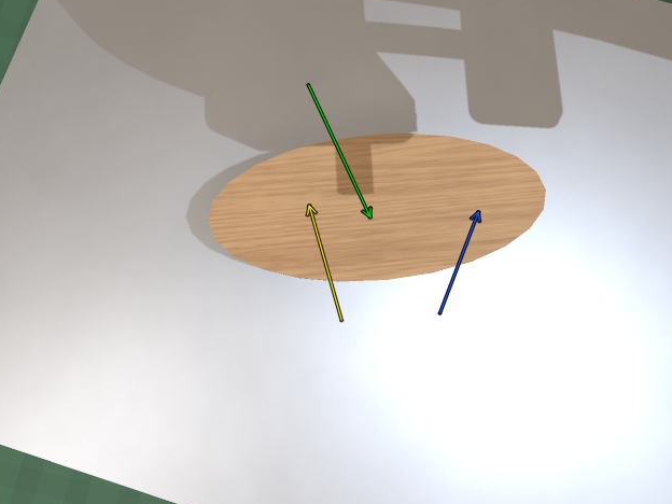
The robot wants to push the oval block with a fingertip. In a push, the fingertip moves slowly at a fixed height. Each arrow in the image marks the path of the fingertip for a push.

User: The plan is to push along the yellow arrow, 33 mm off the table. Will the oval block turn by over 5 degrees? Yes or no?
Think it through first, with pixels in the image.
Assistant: The push goes from (341, 320) to (309, 205).
In the image, it goes mostly up.
The center of mass is at (372, 210). Projected to the push's height, it's at (376, 206).
The push's line passes left of the center of mass.
Pushing up, left of the center of mass, turns it clockwise.
Answer: Yes
